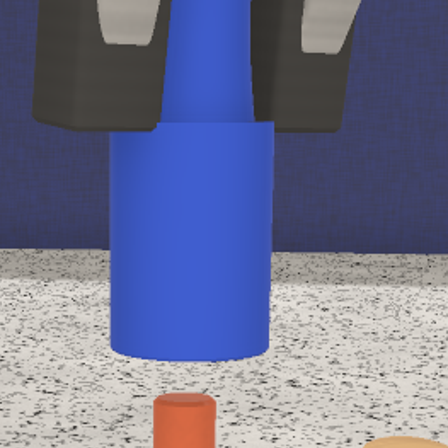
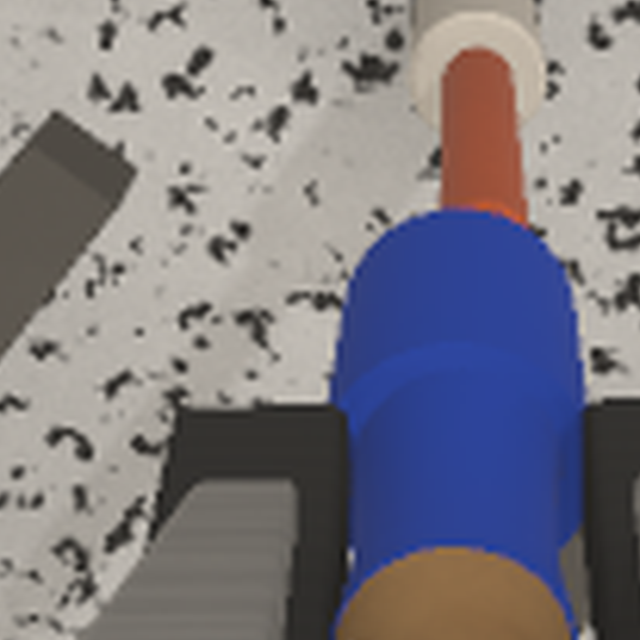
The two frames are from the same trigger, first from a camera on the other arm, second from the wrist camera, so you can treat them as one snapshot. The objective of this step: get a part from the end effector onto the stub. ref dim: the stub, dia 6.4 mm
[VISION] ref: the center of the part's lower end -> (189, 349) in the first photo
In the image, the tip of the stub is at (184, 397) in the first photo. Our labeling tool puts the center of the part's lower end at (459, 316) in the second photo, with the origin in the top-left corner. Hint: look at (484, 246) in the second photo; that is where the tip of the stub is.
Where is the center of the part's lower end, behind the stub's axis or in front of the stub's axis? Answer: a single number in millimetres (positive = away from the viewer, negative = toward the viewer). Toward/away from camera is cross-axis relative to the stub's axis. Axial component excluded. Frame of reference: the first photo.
-3.5
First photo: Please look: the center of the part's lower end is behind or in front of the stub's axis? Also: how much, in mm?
3.5 mm in front
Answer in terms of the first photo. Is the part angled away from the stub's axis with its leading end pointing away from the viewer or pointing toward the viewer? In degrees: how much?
1° away
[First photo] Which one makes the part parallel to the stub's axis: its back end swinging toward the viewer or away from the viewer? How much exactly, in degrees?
1° away
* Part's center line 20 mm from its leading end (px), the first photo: (191, 142)
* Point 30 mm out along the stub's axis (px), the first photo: (188, 95)
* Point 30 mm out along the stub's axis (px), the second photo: (493, 436)
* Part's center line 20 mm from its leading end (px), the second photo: (456, 454)
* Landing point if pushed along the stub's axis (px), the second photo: (458, 286)
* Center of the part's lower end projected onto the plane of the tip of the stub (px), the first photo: (188, 403)
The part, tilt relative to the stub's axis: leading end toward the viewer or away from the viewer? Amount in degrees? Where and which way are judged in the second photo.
1° toward
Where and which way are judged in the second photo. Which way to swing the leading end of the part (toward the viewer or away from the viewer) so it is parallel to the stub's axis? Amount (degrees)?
1° away
